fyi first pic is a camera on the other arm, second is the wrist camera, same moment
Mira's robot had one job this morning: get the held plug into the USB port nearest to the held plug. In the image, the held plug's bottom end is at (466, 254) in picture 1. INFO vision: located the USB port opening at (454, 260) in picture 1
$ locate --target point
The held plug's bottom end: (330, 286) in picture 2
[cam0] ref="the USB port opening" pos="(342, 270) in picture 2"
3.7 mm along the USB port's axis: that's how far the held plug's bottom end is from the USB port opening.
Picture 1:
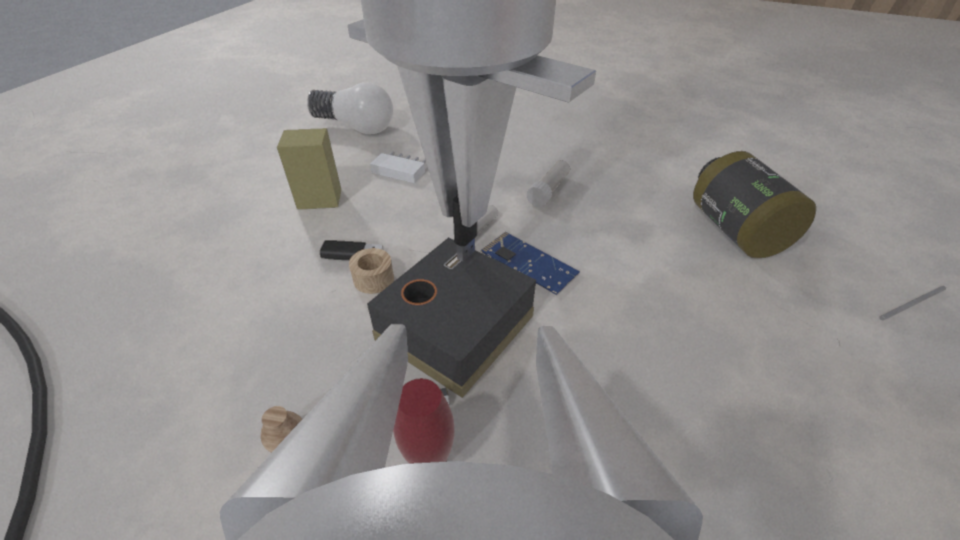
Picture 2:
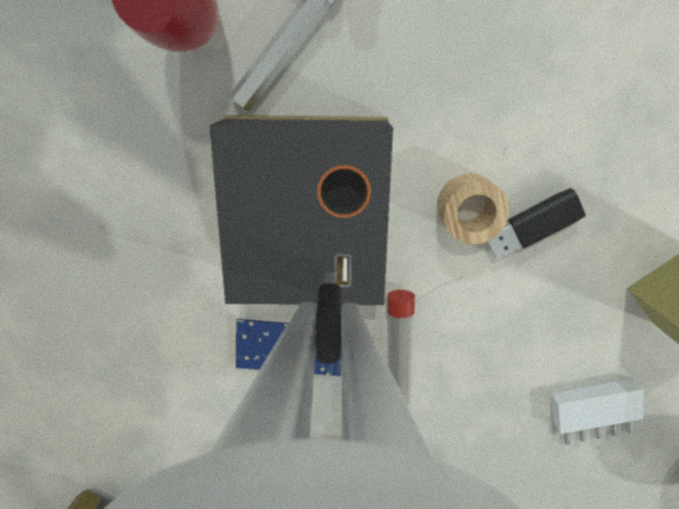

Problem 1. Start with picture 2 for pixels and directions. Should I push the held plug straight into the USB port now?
No. Shift the held plug 5 mm right and 5 mm towards the camera. Then guide it straight in.
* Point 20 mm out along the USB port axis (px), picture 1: (453, 234)
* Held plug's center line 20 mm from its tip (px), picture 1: (465, 227)
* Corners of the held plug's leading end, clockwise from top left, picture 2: (324, 272), (336, 272), (336, 300), (324, 300)
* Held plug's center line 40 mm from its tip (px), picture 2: (328, 343)
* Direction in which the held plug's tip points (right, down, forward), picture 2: [0.00, -0.37, 0.93]
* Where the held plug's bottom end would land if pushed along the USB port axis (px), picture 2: (330, 282)
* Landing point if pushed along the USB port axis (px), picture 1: (466, 259)

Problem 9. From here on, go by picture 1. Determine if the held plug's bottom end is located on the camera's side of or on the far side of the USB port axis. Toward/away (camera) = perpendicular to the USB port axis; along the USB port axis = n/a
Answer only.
Far side

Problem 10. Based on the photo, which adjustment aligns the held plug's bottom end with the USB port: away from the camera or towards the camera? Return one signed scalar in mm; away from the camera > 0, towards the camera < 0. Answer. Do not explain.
-1
